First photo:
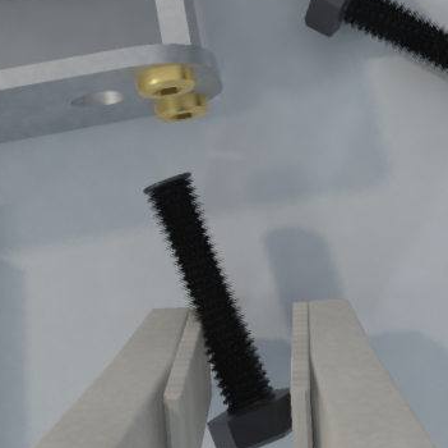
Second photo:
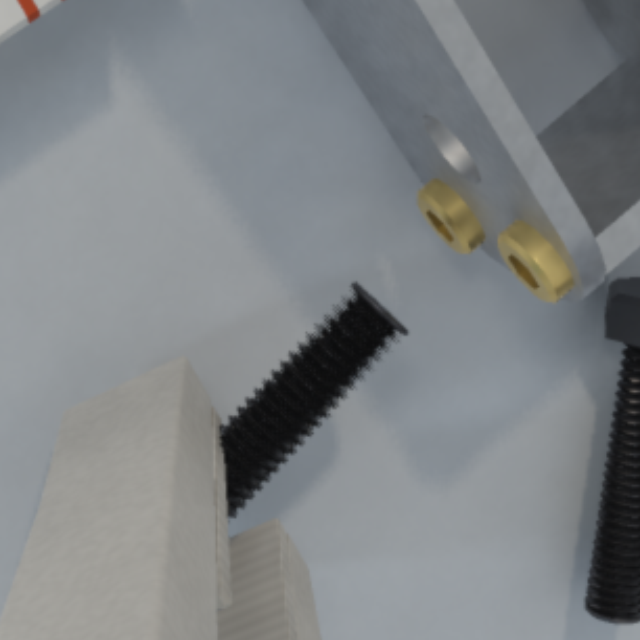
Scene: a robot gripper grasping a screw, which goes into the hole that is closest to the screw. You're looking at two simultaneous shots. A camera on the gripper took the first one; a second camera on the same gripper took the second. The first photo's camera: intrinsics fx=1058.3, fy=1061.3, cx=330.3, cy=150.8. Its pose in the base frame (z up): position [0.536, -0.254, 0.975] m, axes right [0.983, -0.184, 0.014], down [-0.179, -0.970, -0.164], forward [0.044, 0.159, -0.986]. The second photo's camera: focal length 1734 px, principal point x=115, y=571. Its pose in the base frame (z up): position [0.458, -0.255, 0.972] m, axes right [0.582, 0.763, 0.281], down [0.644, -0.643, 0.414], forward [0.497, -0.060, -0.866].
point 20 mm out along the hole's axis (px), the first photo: x=126, y=271

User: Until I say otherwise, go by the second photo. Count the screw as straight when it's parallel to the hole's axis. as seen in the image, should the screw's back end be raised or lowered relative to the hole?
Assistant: it should be raised.

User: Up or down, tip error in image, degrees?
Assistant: Up 7°

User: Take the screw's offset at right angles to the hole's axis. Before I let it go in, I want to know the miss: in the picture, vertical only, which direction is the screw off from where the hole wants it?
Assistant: Down
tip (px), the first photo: x=166, y=180
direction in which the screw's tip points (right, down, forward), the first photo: [-0.36, -0.93, 0.05]

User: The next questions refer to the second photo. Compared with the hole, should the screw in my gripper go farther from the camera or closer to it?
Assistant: It should go closer to the camera.

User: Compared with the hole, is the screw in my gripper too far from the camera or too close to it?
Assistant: It's too far from the camera.
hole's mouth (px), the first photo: x=99, y=99
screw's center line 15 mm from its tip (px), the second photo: x=246, y=451
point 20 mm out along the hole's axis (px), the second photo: x=242, y=327
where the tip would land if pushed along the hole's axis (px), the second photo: x=493, y=212
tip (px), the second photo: x=382, y=306

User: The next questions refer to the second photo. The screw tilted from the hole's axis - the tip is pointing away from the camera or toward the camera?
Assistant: toward

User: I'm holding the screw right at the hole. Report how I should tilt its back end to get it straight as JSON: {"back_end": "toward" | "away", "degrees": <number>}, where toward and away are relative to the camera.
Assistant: {"back_end": "toward", "degrees": 10}
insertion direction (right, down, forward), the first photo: [-0.18, -0.97, 0.16]
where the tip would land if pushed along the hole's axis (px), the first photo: x=151, y=89
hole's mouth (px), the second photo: x=451, y=149

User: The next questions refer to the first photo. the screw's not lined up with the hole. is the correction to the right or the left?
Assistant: to the left

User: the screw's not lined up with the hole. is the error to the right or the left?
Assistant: to the right
